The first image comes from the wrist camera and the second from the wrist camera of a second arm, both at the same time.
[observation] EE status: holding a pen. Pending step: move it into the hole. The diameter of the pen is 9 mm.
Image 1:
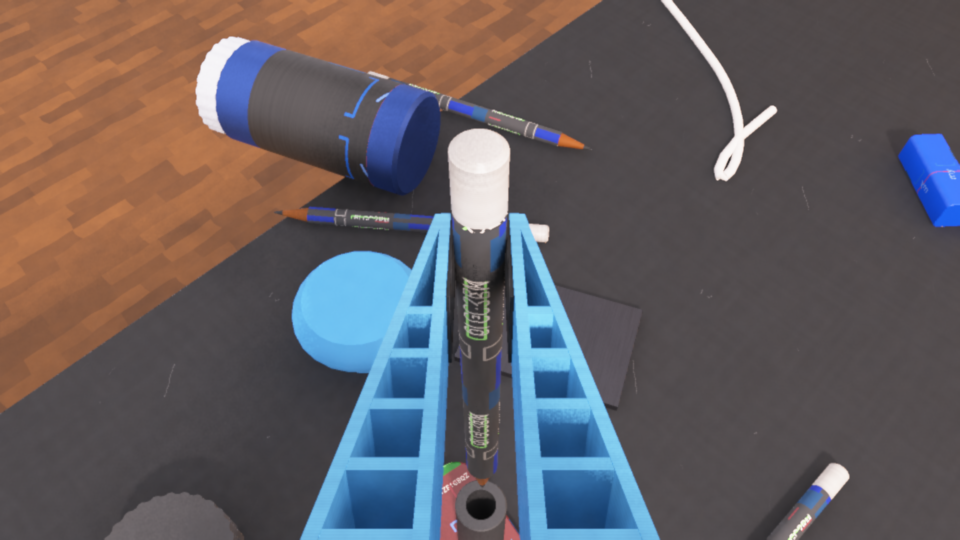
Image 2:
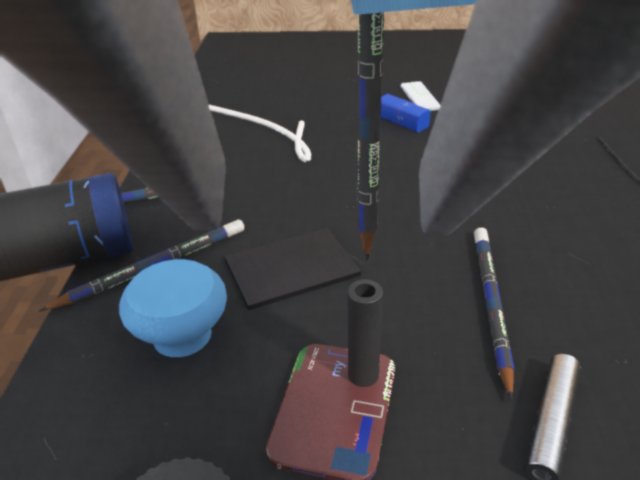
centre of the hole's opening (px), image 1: (480, 504)
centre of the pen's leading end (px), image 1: (482, 486)
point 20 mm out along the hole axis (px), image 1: (481, 484)
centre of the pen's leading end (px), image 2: (367, 260)
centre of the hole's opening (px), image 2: (365, 290)
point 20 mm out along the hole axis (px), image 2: (366, 258)
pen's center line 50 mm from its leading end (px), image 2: (368, 167)
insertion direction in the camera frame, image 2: [0.03, 0.79, 0.62]
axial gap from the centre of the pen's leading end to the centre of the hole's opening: 19.1 mm
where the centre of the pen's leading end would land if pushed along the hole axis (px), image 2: (366, 290)
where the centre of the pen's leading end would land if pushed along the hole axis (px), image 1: (482, 505)
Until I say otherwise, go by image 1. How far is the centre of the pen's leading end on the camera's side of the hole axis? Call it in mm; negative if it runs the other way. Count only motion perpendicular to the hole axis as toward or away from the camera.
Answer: 0.2
